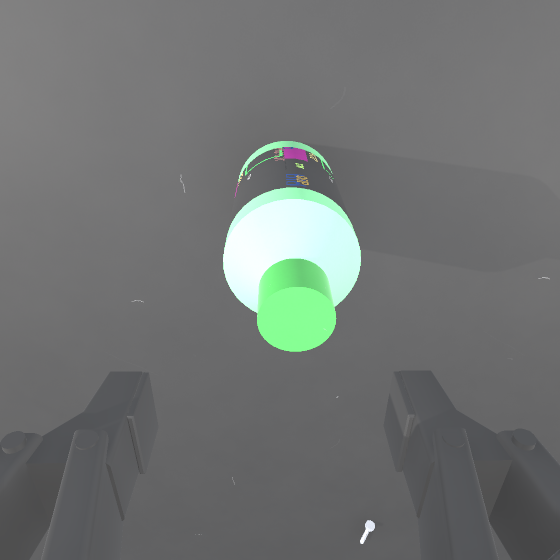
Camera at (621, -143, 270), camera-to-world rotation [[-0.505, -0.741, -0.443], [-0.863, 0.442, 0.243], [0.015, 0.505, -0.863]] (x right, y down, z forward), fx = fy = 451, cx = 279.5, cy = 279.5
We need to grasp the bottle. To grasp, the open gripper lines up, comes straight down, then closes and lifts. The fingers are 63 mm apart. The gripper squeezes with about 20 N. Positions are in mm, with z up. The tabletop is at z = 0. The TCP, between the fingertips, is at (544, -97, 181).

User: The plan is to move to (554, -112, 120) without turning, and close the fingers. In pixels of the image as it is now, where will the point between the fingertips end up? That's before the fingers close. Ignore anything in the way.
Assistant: (291, 247)

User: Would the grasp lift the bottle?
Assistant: No.
